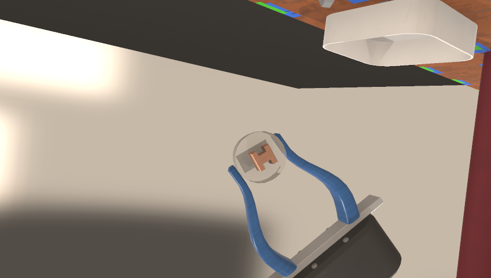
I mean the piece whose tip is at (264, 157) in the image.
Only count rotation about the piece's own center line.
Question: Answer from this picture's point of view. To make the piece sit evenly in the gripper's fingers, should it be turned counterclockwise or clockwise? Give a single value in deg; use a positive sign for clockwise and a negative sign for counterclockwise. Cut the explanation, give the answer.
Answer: -7

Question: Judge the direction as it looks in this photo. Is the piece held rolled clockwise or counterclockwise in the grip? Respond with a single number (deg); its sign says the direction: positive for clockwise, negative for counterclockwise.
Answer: 7
